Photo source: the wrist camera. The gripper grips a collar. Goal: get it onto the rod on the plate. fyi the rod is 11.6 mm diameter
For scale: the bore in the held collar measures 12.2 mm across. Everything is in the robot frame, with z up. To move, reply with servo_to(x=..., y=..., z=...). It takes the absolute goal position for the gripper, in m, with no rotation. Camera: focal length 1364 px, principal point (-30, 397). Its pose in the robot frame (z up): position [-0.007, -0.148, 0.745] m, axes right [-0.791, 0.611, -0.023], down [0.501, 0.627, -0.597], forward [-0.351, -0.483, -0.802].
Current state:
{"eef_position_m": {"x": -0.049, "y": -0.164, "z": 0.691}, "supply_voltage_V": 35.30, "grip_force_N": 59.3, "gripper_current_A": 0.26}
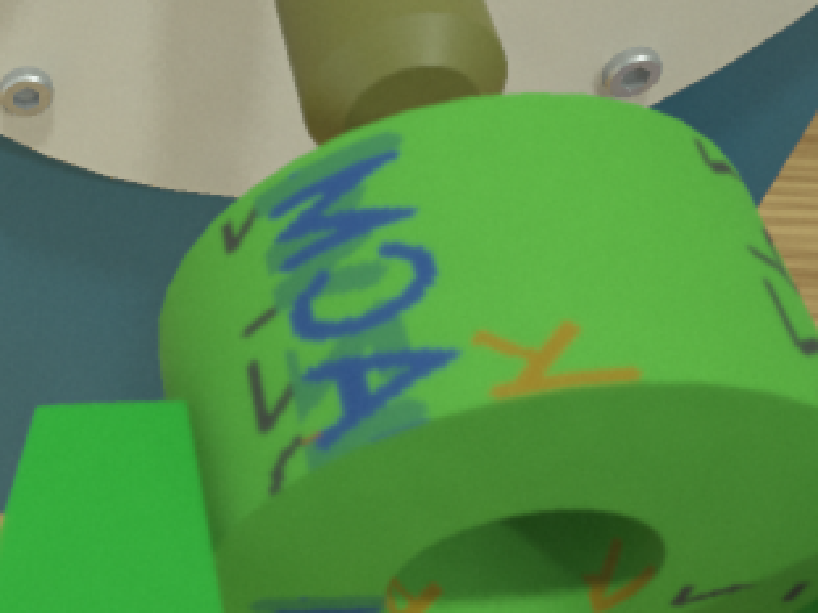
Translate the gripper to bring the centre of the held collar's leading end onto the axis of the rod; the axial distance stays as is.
servo_to(x=-0.050, y=-0.163, z=0.692)
